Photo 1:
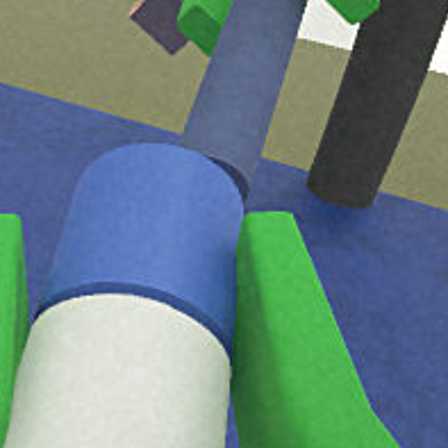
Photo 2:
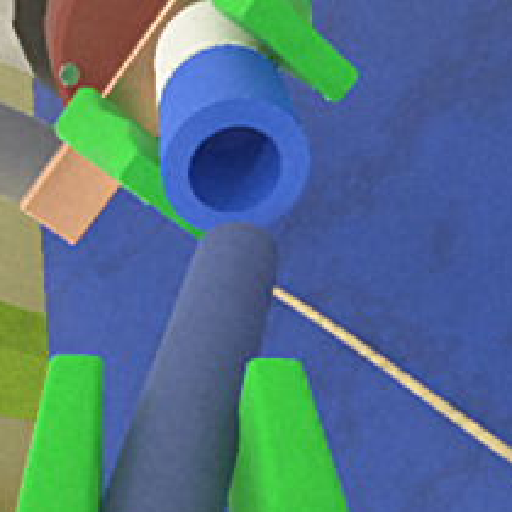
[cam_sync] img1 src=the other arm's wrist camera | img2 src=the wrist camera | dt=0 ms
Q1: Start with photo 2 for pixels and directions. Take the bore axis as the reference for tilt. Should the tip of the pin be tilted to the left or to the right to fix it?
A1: The tip should be tilted to the left.
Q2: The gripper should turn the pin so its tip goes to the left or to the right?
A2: So the tip goes to the left.
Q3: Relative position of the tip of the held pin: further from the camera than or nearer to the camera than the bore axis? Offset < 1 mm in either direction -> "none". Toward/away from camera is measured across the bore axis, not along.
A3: Further
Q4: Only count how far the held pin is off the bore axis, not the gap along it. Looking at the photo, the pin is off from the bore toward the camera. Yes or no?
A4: No
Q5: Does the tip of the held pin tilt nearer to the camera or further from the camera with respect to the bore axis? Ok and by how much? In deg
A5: Further, 4 degrees
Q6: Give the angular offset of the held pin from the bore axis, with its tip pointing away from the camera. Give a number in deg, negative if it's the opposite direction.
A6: 4
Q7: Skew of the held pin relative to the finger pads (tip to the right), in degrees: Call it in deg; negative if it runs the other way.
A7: 14
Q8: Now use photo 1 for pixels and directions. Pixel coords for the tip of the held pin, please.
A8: (207, 184)
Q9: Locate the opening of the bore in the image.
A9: (156, 211)
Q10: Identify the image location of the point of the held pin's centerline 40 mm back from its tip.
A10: (266, 12)
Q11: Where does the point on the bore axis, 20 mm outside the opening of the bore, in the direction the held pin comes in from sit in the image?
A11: (174, 123)
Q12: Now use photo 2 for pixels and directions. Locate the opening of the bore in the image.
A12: (234, 170)
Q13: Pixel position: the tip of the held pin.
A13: (237, 258)
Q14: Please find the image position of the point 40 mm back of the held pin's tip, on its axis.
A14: (182, 442)
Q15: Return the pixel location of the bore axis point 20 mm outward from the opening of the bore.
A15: (248, 238)
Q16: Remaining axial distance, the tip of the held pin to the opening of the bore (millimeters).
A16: 12.7 mm
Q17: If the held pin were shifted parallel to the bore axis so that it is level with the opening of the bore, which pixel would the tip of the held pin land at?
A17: (229, 216)
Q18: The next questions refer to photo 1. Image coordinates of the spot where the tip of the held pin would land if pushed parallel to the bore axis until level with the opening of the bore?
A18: (198, 243)
